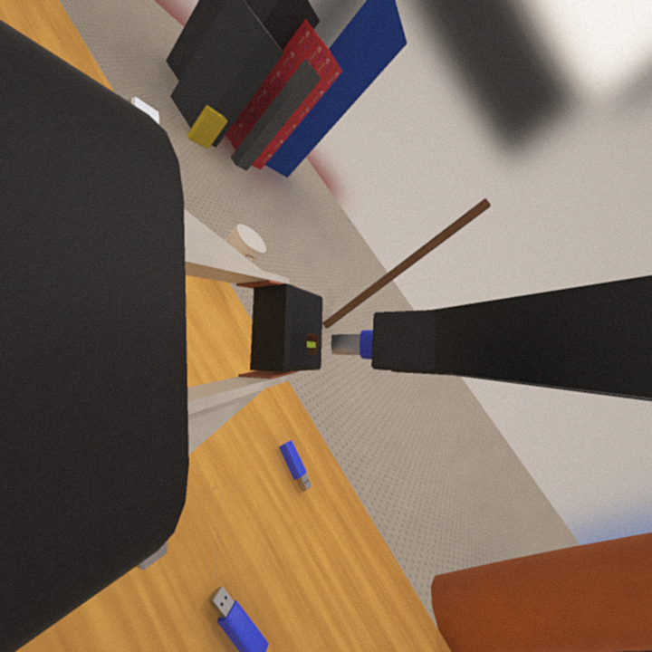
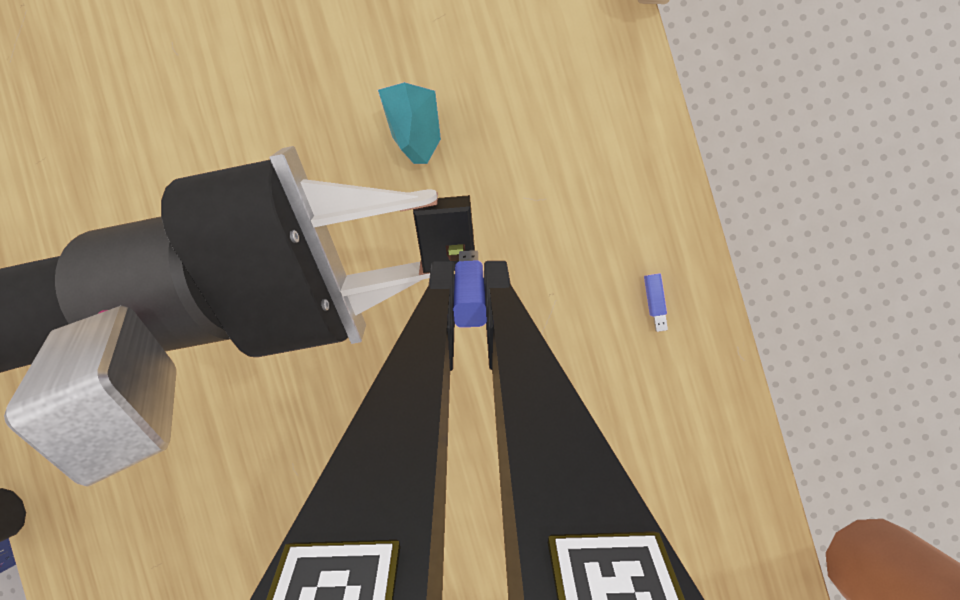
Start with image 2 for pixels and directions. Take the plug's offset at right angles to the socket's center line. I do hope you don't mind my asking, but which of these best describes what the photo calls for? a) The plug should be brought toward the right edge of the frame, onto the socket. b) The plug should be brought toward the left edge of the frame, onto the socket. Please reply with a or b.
b

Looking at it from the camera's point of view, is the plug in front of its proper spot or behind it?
front

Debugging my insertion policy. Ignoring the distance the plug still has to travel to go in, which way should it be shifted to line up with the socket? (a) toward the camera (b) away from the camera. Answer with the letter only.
b
